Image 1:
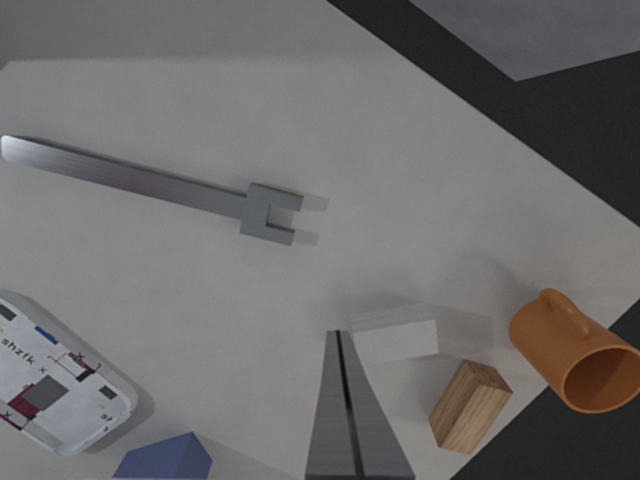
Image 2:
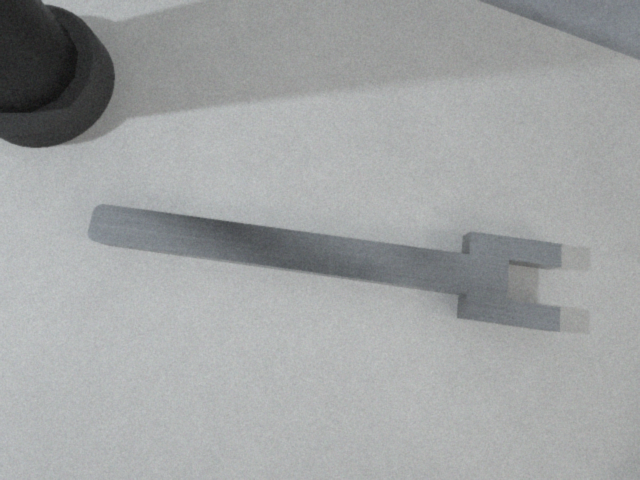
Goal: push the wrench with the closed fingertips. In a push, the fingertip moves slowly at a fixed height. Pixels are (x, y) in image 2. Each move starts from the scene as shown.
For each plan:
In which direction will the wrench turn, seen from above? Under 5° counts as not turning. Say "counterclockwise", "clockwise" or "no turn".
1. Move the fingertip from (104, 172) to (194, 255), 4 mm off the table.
counterclockwise
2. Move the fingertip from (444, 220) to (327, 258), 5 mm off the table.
no turn
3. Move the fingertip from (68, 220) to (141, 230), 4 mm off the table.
no turn
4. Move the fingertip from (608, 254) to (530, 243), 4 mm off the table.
no turn
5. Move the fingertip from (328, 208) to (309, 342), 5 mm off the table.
counterclockwise
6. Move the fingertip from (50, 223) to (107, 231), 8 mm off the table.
no turn
